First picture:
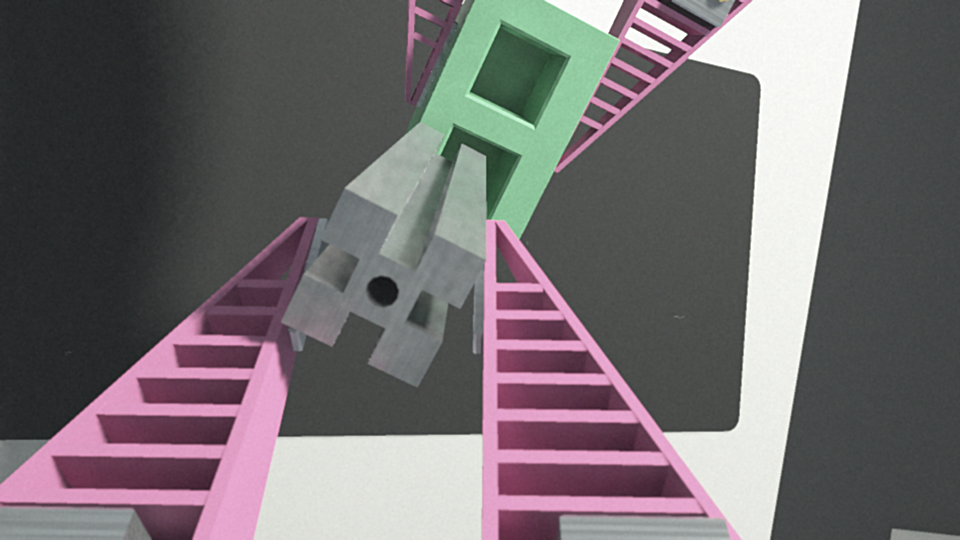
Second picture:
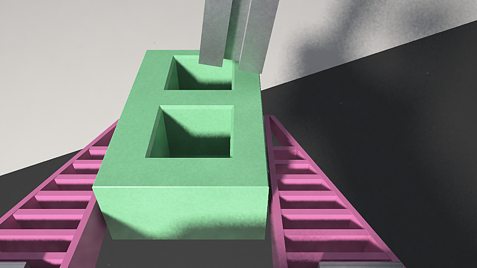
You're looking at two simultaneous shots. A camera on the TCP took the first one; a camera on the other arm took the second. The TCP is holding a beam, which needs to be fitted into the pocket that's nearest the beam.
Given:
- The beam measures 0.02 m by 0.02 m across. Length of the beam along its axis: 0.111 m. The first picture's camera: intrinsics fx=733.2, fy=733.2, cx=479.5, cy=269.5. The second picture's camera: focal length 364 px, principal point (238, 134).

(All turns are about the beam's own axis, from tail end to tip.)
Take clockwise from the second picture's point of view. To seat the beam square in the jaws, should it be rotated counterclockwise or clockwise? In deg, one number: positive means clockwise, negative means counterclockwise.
-27

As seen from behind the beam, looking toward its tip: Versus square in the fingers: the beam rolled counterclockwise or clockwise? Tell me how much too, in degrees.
27° clockwise
